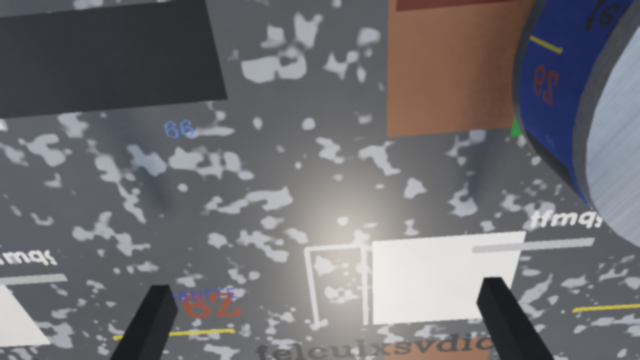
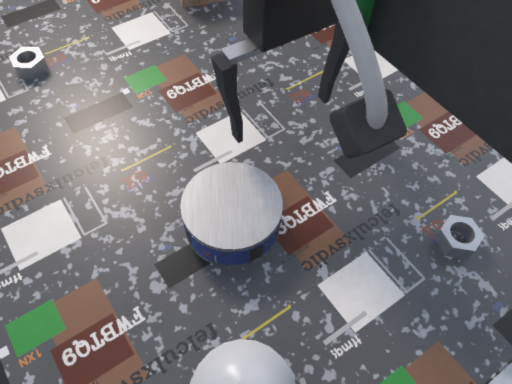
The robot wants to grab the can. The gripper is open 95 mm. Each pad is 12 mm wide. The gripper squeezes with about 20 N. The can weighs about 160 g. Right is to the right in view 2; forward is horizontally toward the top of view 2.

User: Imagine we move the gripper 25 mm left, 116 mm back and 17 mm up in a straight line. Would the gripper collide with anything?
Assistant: Yes.
